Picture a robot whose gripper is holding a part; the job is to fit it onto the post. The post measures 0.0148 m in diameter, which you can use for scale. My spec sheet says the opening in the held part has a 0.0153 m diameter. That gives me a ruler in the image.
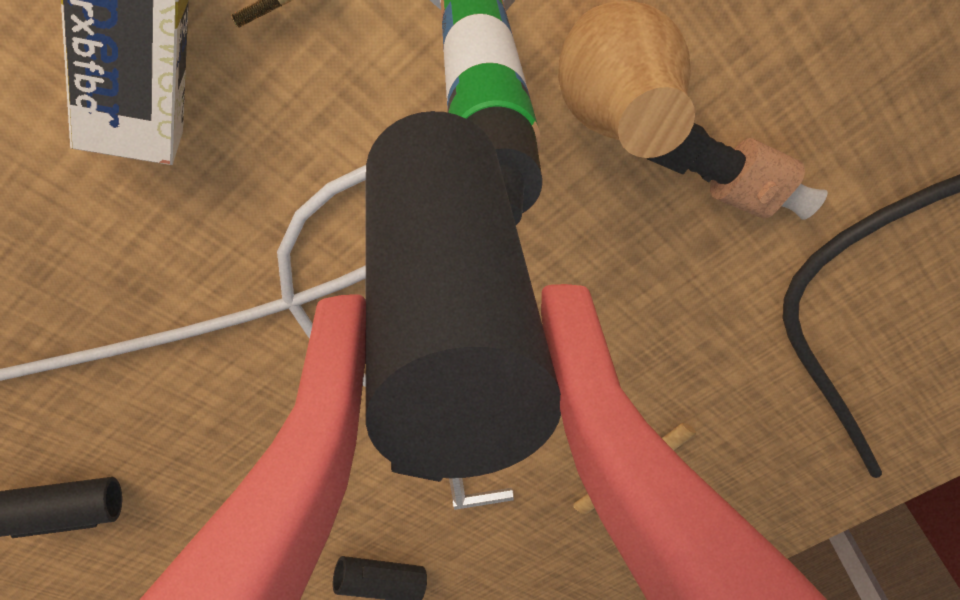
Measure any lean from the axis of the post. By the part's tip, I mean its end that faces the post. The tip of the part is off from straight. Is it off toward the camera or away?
toward

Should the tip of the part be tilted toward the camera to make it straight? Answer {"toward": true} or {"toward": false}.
{"toward": false}

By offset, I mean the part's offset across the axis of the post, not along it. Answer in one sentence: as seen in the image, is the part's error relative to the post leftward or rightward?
Its error is leftward.

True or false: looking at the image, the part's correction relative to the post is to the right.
True

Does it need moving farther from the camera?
Yes.

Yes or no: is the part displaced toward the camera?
Yes

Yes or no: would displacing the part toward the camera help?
No

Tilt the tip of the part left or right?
Right

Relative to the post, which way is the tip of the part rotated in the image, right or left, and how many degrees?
Left, 3 degrees
